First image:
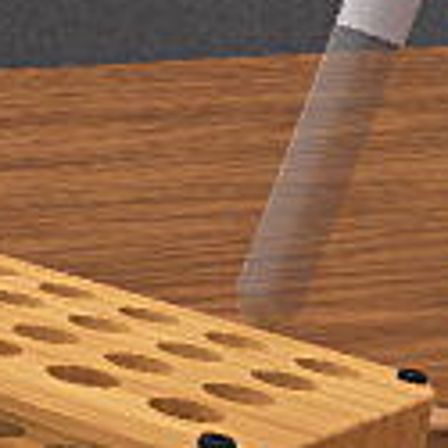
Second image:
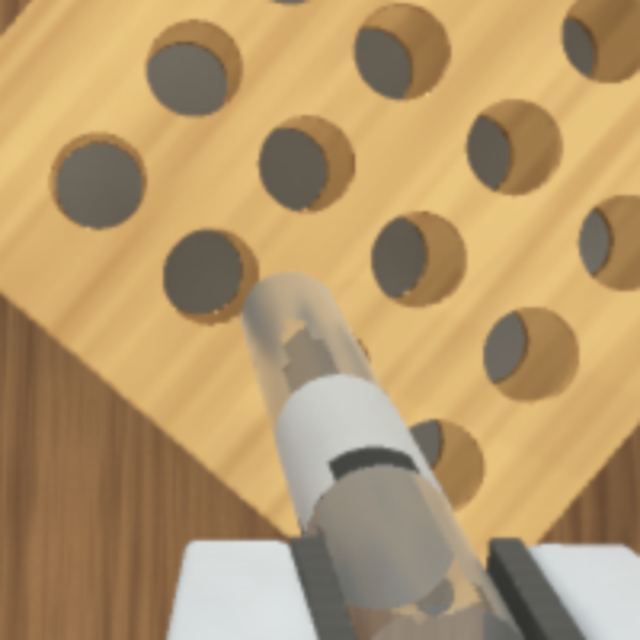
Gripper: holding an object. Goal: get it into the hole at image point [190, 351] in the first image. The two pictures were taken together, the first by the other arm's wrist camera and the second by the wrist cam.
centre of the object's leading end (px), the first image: (258, 325)
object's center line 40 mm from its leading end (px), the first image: (361, 57)
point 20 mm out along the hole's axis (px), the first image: (214, 221)
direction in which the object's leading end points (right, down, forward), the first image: [-0.34, 0.93, 0.11]
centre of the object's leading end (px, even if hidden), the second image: (285, 308)
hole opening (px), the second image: (419, 259)
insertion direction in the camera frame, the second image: [-0.01, 0.00, 1.00]
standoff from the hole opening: 8.5 mm
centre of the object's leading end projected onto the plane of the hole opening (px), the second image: (276, 304)
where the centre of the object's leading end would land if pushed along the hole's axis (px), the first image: (246, 383)
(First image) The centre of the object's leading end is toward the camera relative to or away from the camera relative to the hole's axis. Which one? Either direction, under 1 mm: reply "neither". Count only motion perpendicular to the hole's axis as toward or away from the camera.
toward
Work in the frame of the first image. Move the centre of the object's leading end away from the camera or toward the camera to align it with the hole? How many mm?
away, 13.3 mm
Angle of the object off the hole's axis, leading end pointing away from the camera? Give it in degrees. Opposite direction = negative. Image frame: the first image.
-2.2
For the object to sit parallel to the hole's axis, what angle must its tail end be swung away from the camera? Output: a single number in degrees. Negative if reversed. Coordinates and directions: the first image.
-2.2
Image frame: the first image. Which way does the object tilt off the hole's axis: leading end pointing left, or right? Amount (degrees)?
left, 9.9°
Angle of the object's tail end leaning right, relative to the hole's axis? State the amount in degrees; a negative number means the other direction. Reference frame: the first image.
9.9
